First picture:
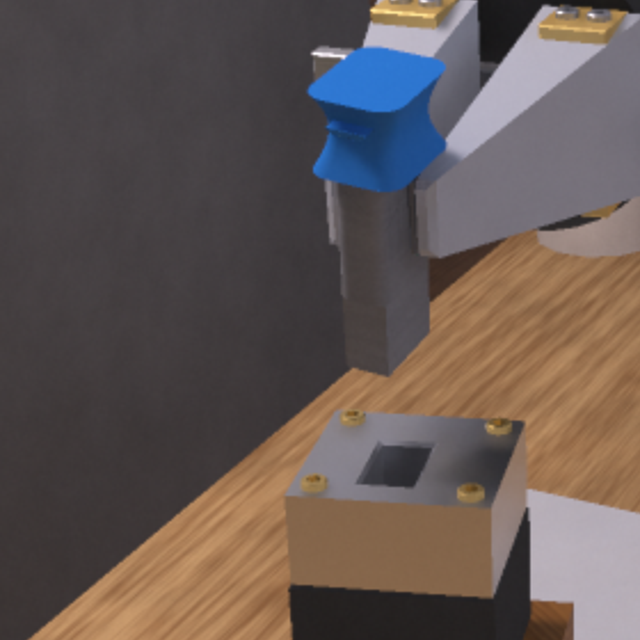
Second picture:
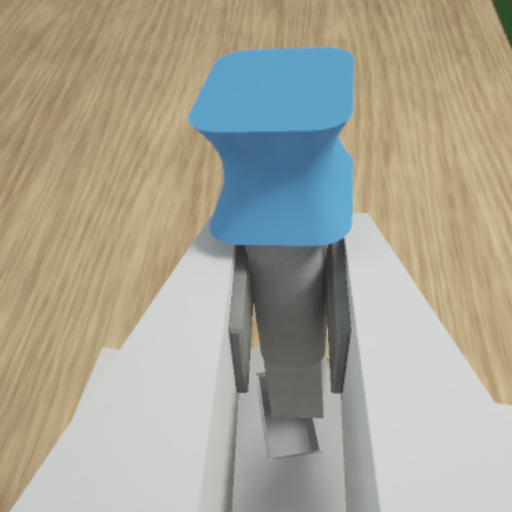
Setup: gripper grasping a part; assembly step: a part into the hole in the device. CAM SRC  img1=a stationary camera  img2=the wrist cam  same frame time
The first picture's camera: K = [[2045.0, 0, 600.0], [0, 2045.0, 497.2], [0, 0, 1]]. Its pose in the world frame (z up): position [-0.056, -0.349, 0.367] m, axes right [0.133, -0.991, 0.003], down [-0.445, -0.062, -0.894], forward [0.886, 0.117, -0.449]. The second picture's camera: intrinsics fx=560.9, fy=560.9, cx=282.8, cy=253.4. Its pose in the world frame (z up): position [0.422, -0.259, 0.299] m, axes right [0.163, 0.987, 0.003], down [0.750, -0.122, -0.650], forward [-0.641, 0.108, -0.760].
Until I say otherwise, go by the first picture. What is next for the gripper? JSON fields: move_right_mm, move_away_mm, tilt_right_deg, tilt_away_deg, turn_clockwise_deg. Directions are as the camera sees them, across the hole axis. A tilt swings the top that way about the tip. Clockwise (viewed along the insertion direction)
{"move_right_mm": 0.7, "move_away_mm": -5.3, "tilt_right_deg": 0, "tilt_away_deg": 10, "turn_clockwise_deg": -15}
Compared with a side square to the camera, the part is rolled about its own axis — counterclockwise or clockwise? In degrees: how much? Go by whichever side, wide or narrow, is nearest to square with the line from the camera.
Clockwise, 28.7°
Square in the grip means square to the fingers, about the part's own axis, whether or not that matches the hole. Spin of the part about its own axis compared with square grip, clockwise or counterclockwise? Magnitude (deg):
Clockwise, 5.2°
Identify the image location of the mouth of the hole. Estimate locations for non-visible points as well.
(397, 463)
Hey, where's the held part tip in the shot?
(388, 350)
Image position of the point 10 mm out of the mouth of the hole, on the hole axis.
(395, 423)
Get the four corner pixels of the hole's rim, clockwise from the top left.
(382, 441), (433, 444), (412, 486), (359, 482)
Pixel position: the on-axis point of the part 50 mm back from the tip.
(380, 153)
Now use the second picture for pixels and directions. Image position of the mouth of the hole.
(287, 410)
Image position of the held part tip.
(301, 378)
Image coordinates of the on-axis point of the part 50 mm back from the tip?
(285, 186)
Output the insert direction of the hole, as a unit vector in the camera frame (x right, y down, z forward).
[0.00, 0.65, 0.76]
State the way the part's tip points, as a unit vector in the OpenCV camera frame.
[0.07, 0.76, 0.64]
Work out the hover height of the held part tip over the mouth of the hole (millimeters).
26 mm
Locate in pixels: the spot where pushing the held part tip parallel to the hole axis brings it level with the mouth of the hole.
(298, 427)
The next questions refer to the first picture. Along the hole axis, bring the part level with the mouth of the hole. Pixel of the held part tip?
(393, 453)
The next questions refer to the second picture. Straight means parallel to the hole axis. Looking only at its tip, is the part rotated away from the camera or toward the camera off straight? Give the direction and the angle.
Toward the camera, 9.3°
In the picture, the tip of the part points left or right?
right
